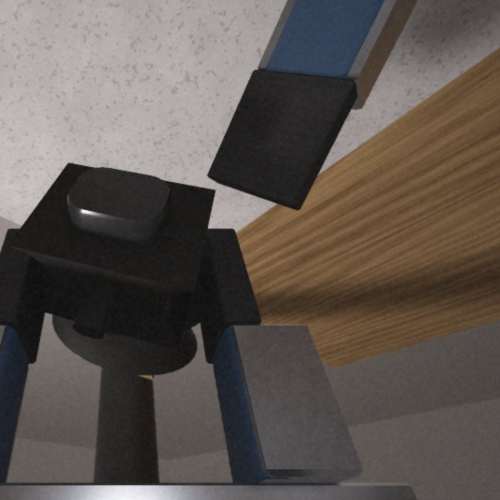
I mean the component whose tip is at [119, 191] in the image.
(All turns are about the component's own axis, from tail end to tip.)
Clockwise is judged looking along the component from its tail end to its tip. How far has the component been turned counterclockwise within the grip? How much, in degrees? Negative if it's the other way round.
17
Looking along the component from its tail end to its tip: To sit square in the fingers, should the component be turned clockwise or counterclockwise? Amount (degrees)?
clockwise, 17 degrees
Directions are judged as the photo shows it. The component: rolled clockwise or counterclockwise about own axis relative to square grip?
clockwise
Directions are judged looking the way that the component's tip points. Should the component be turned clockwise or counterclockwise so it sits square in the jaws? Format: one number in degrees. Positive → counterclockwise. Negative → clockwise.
-17
